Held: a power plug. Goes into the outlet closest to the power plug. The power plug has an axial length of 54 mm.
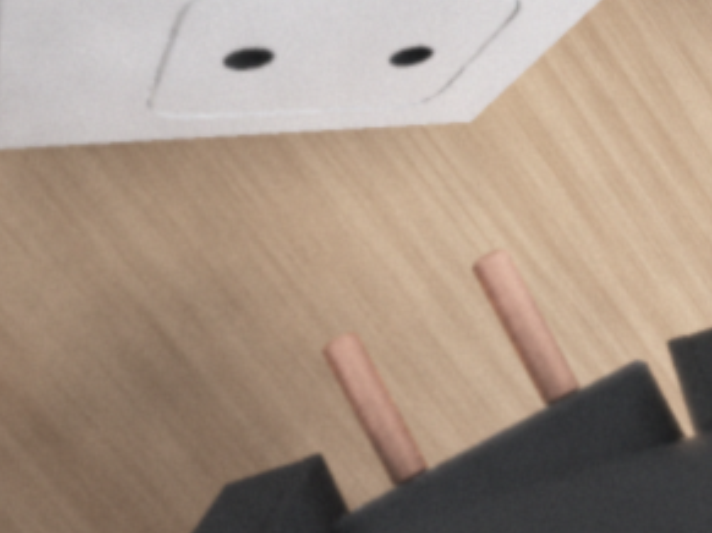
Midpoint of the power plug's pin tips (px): (411, 298)
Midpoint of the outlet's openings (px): (334, 57)
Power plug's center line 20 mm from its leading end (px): (498, 460)
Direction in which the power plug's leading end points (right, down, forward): [-0.47, -0.88, -0.01]
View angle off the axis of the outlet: 66.5°
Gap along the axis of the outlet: 28.3 mm
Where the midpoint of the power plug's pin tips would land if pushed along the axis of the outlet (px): (346, 51)
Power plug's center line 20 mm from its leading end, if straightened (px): (458, 476)

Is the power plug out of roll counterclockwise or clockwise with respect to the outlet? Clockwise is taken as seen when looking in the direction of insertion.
Counterclockwise

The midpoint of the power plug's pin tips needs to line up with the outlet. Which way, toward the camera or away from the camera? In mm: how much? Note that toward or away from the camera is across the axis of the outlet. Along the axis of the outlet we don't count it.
Away, 0.9 mm

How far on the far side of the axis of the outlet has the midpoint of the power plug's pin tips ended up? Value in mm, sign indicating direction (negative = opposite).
-0.9

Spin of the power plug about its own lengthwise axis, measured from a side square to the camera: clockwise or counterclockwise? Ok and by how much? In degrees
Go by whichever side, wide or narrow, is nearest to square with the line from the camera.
Counterclockwise, 12.0°

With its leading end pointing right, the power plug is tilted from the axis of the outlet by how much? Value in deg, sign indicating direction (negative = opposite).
-13.3

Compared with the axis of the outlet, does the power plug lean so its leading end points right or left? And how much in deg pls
Left, 13.3°
